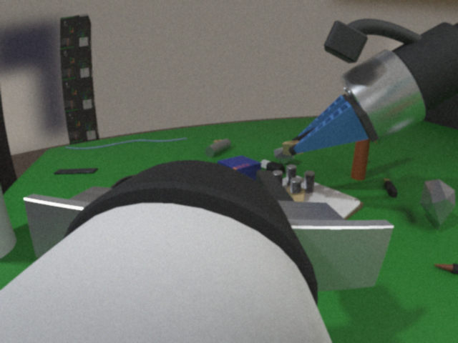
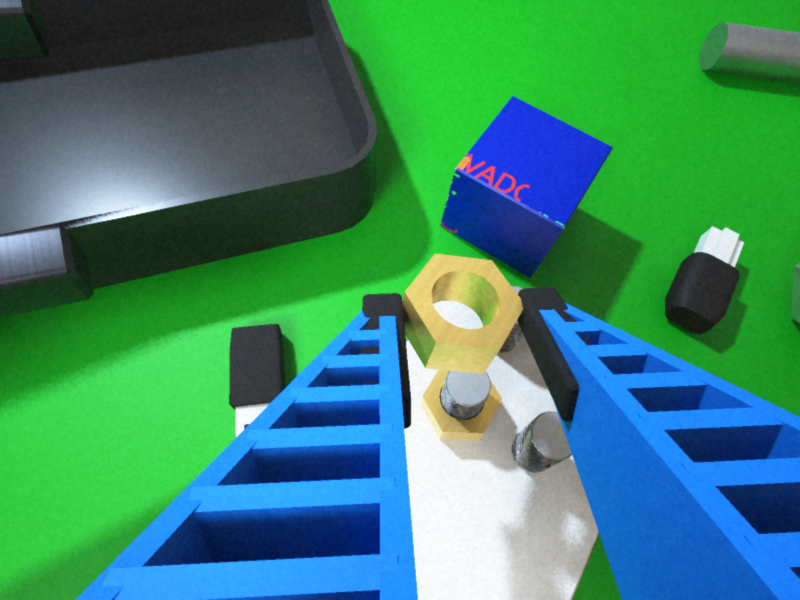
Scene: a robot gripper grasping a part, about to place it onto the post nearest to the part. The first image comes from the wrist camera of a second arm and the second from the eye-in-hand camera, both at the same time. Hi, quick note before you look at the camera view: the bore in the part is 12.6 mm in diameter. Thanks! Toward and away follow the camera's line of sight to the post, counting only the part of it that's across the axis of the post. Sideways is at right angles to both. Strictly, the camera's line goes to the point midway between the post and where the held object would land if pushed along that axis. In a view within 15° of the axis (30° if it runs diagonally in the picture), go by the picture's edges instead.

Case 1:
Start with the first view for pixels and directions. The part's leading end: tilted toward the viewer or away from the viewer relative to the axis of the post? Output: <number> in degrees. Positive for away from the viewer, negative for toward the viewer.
-9
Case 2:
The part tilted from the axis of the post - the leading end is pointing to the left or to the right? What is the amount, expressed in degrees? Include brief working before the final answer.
Leading end at (294, 152)
10 mm back along its center line: (293, 142)
If it were straight, that would be at (294, 142)
The difference has a component of 1.0 px to the left
At about 1.05 px/mm, that's 1.0 / 1.05 = 1.0 mm
Its rear end leans asin(1.0 / 10) = 6° that way, so its leading end points to the right
Final answer: right, 6°
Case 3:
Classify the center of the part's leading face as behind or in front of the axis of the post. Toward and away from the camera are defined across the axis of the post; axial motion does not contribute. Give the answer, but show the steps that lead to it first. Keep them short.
The first view: leading end at (294, 152), post at (295, 179)
The second view: leading end at (452, 327), post at (468, 383)
Let g be the gap along the axis, d the offset away from the first view's camera, and s the offset to the right in the first view
s ≈ -2.3 mm
In the first view it looks 25.6 mm out along the axis: 0.9 g + 0.43 d = 25.6
In the second view it looks -7.1 mm across the axis (right is positive): 0.83 d + 0.55 s = -7.1
Solving: g = 31.8 mm, d = -7.0 mm
Final answer: in front
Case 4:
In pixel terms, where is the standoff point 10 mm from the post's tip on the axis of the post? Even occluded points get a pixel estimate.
(296, 170)
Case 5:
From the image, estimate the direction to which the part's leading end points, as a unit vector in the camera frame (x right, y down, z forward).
[0.14, 0.96, 0.23]
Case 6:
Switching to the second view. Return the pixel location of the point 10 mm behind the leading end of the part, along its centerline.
(465, 299)
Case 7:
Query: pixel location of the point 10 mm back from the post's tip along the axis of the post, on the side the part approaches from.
(474, 370)
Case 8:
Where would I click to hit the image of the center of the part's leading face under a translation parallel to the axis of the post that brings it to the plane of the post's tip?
(439, 377)
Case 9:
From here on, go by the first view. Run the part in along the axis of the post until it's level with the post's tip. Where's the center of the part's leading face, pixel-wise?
(293, 182)
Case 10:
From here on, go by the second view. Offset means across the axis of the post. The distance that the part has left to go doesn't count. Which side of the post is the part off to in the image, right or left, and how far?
Left, 7.3 mm
